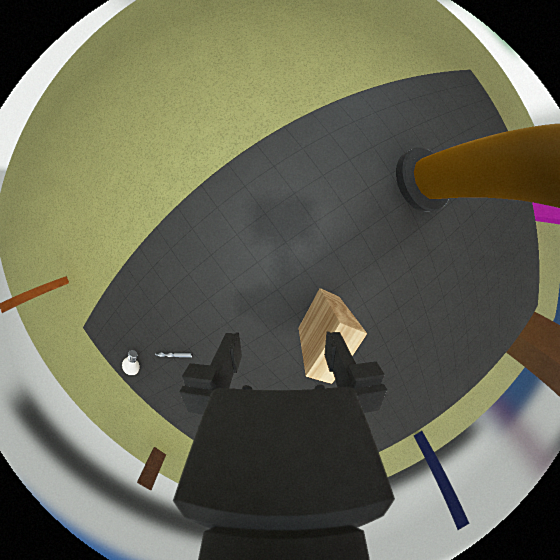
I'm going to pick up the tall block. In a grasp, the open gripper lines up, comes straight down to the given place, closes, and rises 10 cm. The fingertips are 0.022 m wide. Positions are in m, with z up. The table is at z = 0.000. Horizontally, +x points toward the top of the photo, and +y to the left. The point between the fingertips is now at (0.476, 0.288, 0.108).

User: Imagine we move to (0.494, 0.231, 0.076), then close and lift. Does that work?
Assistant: No

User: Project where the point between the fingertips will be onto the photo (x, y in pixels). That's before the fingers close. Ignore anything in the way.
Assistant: (346, 306)
